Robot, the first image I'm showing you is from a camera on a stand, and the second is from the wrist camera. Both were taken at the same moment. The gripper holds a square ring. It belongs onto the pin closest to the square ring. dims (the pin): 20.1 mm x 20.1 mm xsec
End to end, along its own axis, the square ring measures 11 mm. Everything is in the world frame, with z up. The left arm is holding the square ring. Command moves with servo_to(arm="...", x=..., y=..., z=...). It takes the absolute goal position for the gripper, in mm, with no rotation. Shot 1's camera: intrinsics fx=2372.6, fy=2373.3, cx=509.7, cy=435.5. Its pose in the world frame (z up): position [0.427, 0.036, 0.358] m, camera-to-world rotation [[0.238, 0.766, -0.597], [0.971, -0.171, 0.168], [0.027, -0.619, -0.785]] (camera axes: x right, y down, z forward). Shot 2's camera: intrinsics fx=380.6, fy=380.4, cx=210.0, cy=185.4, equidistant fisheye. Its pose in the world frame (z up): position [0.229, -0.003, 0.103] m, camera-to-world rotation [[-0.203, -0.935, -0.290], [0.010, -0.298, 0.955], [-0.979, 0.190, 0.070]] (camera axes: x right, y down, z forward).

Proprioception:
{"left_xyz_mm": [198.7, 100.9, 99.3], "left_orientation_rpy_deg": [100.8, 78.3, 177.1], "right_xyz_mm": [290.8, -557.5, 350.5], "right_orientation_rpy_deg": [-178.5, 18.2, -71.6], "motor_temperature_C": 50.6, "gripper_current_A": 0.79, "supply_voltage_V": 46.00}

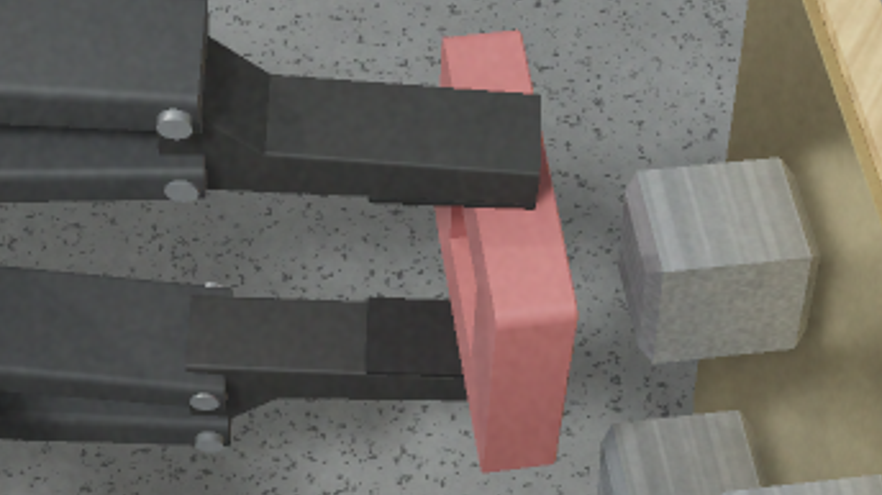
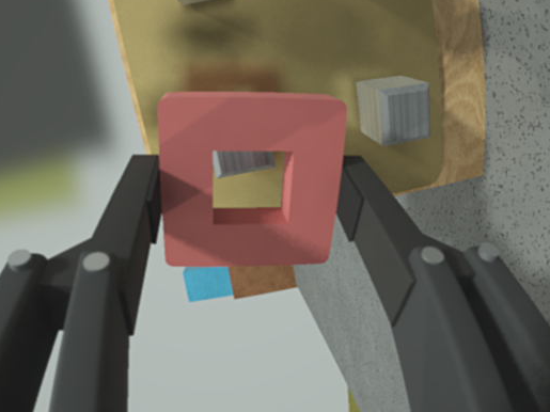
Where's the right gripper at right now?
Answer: [290.8, -557.5, 350.5]
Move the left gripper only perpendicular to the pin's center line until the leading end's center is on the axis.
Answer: servo_to(arm="left", x=203.7, y=100.5, z=99.3)
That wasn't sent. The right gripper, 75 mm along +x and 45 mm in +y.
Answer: servo_to(arm="right", x=365.8, y=-512.5, z=350.5)
